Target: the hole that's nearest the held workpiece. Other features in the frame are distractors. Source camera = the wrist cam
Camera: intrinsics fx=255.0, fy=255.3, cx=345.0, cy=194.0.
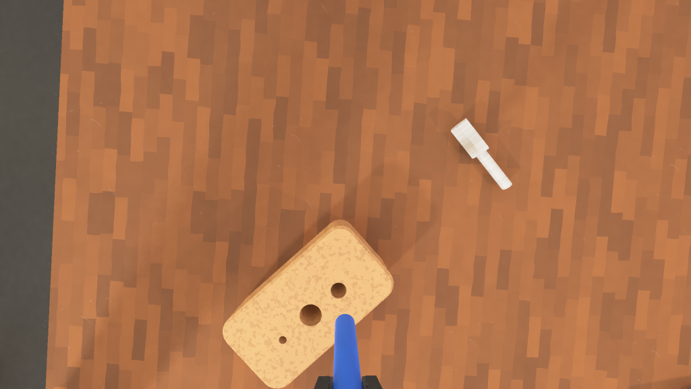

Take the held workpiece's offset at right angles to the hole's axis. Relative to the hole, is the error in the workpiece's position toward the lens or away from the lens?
Away from the lens
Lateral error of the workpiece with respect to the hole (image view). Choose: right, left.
Right
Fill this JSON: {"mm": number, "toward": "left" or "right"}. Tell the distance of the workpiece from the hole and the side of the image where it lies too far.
{"mm": 3.7, "toward": "right"}
